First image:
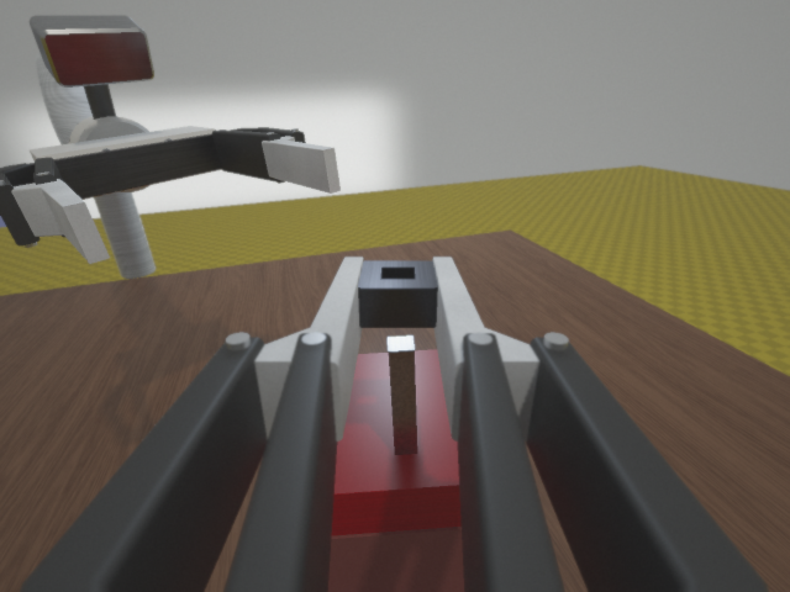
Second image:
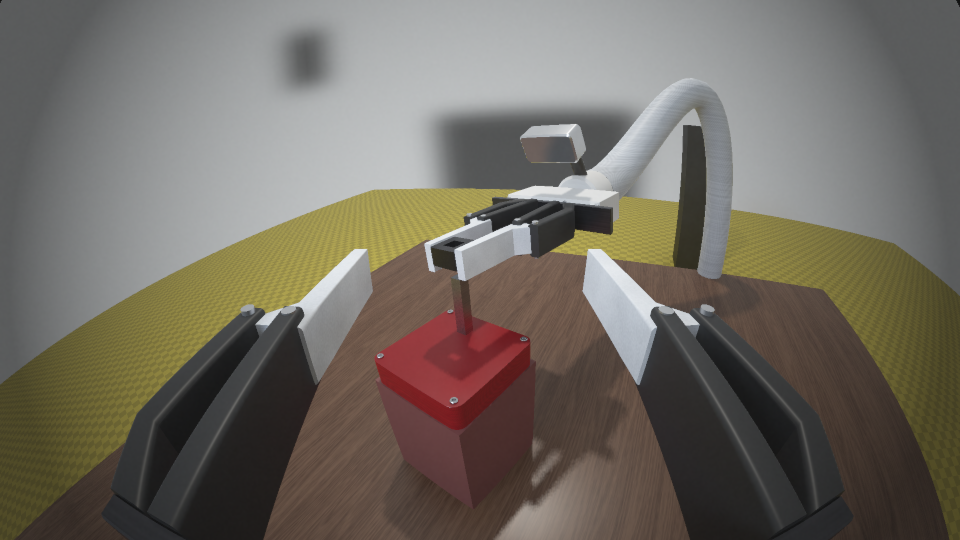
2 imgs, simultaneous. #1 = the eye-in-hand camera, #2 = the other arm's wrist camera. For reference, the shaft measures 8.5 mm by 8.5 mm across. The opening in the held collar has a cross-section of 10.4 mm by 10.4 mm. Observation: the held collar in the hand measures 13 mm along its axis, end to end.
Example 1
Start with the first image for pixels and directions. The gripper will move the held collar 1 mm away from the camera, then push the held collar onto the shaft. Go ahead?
No. That move goes the wrong way. Tilt the held collar's rear end 2 degrees left, pivoting on its lower end. Twist it 3 degrees counterclockwise, as seen from its rear end. Move the held collar 1 mm toward the camera. Then guide it straight on.
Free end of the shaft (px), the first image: (400, 343)
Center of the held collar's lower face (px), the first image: (398, 311)
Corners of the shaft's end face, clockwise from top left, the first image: (387, 337), (412, 336), (414, 349), (388, 351)
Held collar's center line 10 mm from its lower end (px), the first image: (398, 282)
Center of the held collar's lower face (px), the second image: (456, 262)
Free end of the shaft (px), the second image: (459, 276)
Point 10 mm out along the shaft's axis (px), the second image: (457, 263)
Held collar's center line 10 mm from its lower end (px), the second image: (454, 248)
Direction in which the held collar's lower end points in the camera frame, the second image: [0.12, 0.91, 0.41]
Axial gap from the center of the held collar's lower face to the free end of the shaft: 11 mm
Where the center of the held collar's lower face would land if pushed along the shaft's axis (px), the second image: (458, 277)
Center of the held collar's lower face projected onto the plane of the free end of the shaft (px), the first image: (399, 341)
